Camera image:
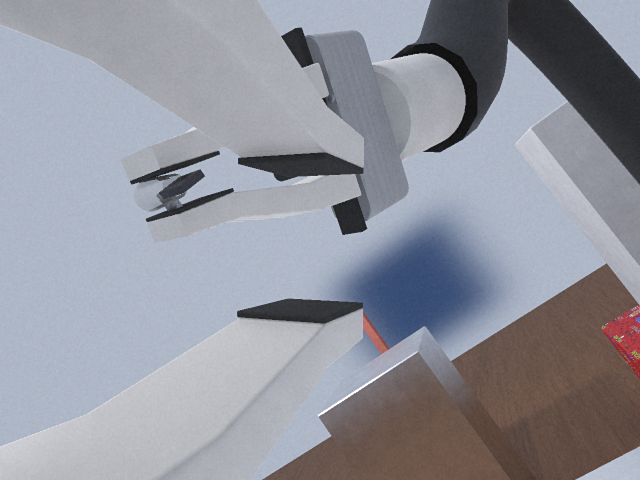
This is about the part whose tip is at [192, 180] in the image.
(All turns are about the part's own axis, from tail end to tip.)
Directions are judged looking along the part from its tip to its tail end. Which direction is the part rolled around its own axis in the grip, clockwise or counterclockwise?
Counterclockwise

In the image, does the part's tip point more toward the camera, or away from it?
Toward
